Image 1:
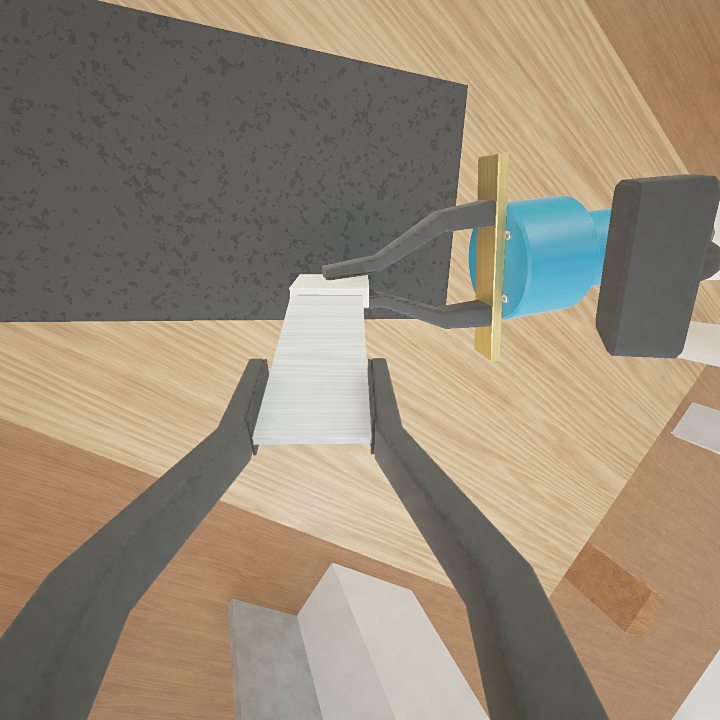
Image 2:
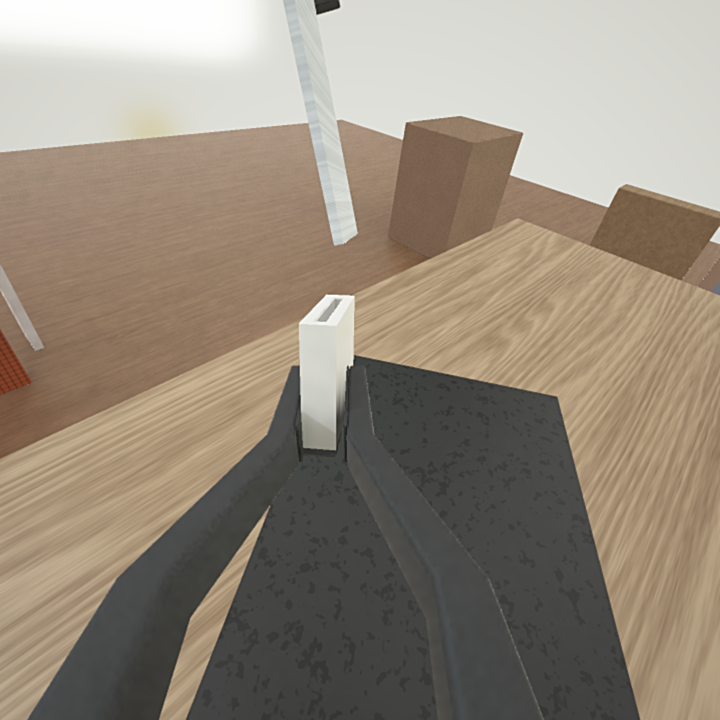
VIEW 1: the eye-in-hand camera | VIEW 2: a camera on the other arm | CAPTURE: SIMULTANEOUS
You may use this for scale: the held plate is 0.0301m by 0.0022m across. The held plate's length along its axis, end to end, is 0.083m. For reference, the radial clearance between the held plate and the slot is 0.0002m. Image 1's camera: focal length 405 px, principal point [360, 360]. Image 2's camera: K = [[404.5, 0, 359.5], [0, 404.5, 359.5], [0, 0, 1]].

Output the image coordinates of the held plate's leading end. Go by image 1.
[326, 297]
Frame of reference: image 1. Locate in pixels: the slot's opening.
[329, 297]
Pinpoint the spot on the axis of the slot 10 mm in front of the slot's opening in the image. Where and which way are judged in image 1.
[327, 303]
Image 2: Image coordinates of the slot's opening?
[330, 307]
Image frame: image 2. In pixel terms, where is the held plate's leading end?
[347, 239]
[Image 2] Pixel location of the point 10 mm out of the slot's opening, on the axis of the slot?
[330, 271]
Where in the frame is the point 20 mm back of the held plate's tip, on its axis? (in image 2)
[331, 156]
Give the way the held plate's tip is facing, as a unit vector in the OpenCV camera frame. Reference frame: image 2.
[0.19, 0.92, 0.34]
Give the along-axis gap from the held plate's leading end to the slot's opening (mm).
18.5
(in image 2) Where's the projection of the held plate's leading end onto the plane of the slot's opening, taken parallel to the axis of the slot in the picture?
[346, 308]
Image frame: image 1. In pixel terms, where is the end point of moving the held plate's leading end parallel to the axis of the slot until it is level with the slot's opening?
[329, 288]
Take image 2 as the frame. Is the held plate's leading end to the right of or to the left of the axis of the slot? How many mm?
4.4 mm right
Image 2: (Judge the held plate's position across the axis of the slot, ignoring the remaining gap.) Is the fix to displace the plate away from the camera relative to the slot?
Yes
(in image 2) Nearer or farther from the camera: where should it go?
farther
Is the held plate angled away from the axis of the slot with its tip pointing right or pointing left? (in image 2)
right
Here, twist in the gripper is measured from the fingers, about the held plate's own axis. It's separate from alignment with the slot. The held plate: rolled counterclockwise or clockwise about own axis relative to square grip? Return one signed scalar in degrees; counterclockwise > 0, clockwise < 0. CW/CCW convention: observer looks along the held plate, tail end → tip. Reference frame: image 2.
0
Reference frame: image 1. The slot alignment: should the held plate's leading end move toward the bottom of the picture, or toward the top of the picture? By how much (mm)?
4.5 mm down
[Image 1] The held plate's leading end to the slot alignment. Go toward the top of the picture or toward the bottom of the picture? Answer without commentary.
down
